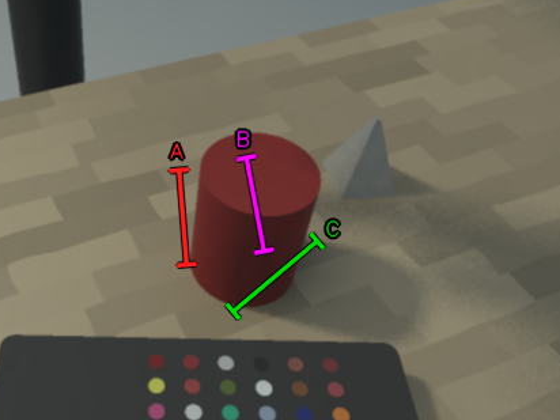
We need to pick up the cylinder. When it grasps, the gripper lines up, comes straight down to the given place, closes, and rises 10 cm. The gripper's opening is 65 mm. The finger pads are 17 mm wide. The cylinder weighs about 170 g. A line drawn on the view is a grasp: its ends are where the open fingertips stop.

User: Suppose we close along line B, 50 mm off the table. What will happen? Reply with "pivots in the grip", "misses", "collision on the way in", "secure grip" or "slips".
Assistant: secure grip
